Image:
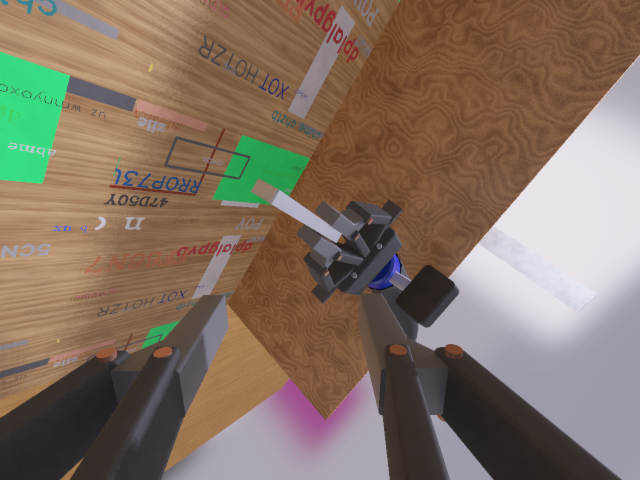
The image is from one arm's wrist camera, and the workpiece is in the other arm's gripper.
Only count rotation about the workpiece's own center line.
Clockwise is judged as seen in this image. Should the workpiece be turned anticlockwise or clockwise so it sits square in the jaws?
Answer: clockwise
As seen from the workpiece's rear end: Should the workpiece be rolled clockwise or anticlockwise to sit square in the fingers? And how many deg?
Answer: anticlockwise, 9 deg
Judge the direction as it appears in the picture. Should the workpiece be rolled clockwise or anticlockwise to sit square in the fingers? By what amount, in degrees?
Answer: clockwise, 9 deg
